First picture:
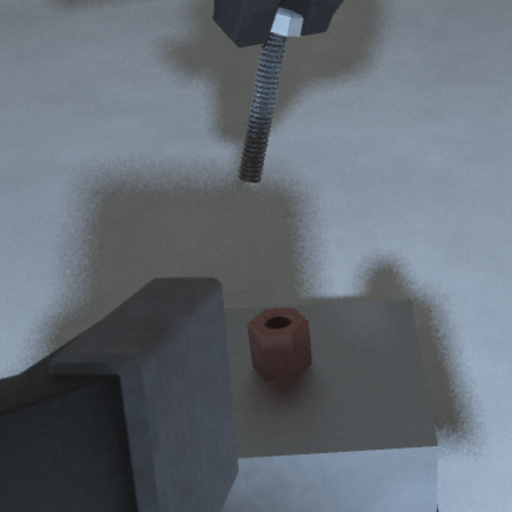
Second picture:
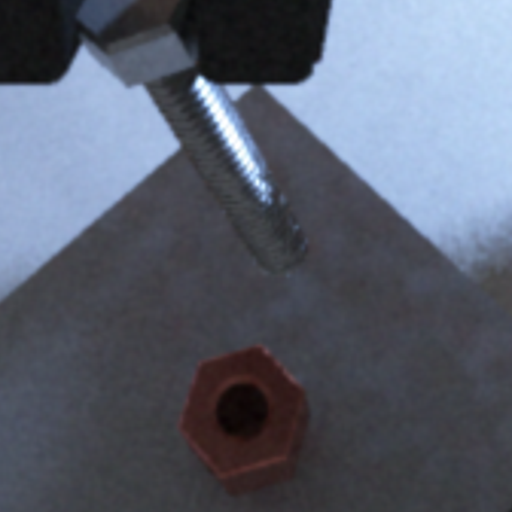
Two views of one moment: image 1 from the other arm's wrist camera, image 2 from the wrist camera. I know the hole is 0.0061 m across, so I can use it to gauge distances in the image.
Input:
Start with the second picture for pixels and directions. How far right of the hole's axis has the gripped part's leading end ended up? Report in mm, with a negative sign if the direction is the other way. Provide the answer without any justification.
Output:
7
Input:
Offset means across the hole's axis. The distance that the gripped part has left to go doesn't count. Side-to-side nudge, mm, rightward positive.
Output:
-7 mm
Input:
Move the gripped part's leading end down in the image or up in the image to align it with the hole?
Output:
down
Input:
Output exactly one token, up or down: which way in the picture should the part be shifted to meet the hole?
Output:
down
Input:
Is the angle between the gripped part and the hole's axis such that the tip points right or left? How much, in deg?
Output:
13° right
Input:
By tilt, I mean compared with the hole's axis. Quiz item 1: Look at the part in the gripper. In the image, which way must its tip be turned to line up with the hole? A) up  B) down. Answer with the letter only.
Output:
A
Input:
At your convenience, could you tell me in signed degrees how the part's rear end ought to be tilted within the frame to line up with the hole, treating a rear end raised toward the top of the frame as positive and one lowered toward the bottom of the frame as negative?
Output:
-9°
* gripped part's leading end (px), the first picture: (248, 180)
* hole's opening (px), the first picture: (277, 321)
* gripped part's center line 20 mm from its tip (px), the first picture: (266, 86)
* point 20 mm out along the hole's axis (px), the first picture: (269, 247)
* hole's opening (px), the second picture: (241, 408)
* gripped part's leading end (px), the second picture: (282, 253)
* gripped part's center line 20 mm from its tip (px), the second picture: (207, 124)
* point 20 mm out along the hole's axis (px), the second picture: (223, 362)
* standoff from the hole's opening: 40 mm
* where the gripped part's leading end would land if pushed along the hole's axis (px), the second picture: (302, 369)
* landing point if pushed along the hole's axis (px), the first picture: (267, 338)
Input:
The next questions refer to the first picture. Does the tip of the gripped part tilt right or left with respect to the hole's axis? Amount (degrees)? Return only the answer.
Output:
16° left
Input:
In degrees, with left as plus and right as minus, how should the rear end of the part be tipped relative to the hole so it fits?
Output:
+16°
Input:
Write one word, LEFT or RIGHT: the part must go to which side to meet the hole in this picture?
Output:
RIGHT
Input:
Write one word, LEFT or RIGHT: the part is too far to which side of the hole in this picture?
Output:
LEFT
